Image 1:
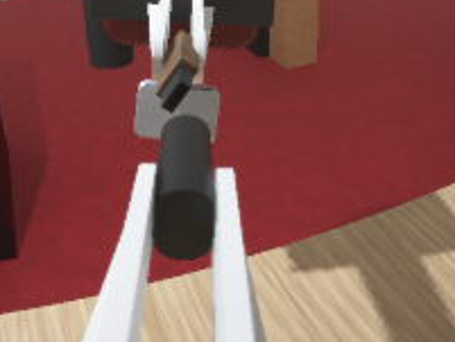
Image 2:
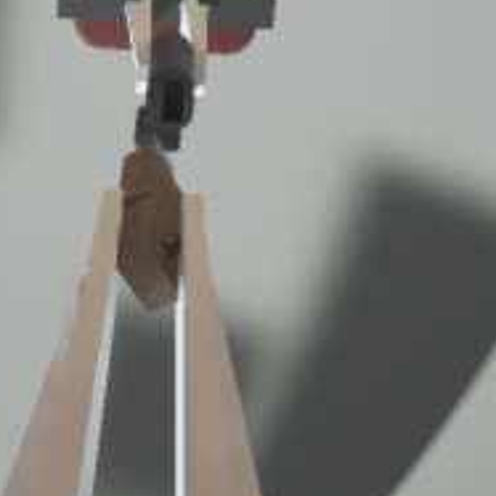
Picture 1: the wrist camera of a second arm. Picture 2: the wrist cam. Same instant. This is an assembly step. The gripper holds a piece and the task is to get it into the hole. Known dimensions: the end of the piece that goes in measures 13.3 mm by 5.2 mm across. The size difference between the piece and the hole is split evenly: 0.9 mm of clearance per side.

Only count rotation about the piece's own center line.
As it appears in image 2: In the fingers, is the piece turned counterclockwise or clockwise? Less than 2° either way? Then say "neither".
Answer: counterclockwise
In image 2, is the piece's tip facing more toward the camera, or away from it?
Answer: away
